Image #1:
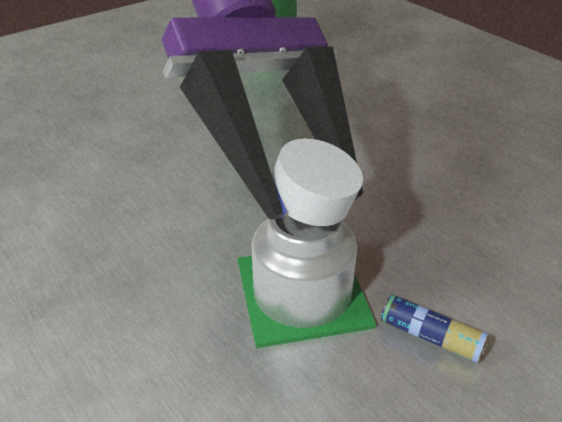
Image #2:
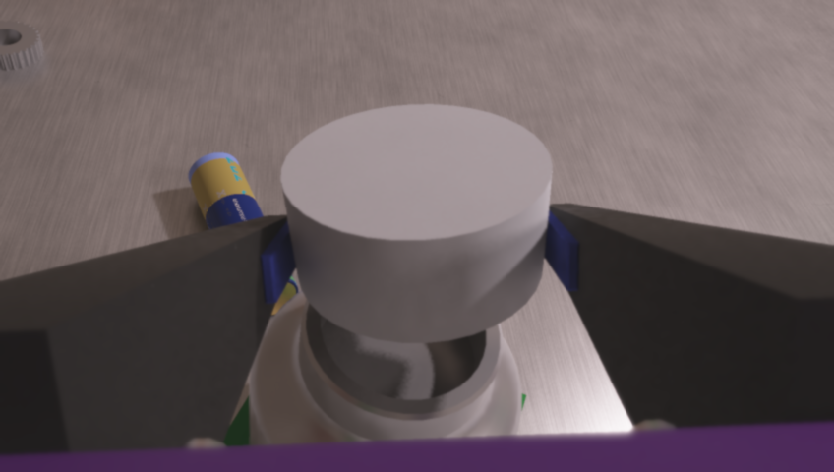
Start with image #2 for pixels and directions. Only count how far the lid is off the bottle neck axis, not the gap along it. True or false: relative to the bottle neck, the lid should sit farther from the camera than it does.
False

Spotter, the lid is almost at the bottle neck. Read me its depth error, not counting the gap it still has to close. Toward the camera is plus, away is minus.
-3 mm

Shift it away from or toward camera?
Toward

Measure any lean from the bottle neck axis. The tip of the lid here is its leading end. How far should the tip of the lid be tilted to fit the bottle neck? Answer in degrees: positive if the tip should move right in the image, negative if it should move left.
-14°

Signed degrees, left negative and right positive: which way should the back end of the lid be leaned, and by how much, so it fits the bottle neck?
+14°

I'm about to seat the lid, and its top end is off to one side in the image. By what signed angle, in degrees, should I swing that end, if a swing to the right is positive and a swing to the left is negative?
14°

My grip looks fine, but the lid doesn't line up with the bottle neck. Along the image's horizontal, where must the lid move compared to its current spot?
To the right of it.

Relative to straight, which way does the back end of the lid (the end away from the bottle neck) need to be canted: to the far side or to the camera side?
Camera side
